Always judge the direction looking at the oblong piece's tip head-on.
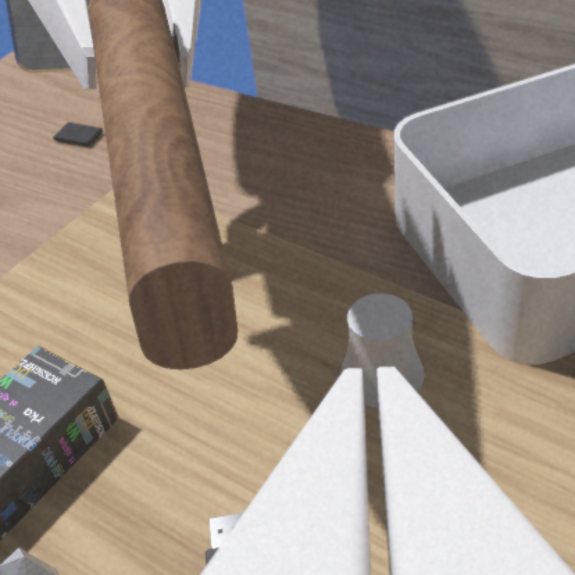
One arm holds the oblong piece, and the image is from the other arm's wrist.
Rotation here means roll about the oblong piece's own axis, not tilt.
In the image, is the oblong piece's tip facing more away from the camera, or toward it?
toward

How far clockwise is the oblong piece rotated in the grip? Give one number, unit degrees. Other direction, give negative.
-9

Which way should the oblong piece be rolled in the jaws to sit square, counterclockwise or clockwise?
clockwise
